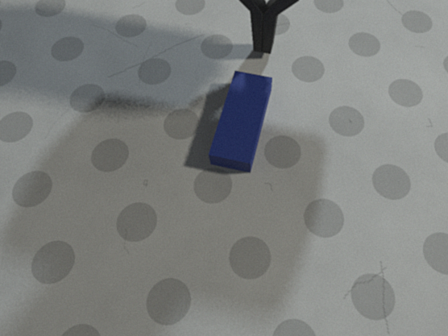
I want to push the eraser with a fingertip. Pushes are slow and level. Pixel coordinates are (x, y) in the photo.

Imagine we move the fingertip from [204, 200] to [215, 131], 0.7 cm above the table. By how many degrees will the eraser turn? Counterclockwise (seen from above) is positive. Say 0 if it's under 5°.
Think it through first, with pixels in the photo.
In the photo, it goes mostly up.
The center of mass is at [242, 119].
The push's line passes left of the center of mass.
Pushing up, left of the center of mass, turns it clockwise.
Answer: -12
